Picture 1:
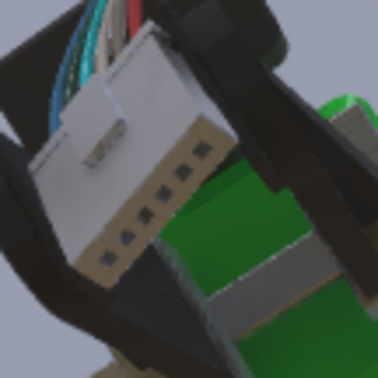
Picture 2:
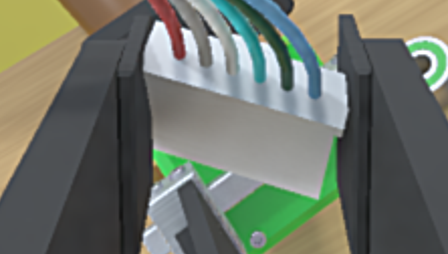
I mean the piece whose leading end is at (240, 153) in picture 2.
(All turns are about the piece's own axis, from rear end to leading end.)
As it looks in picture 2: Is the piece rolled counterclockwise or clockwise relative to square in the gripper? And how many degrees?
clockwise, 17°

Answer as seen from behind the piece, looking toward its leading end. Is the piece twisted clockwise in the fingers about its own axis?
yes

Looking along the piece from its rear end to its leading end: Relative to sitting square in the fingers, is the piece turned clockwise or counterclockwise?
clockwise

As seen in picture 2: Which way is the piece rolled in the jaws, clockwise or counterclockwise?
clockwise
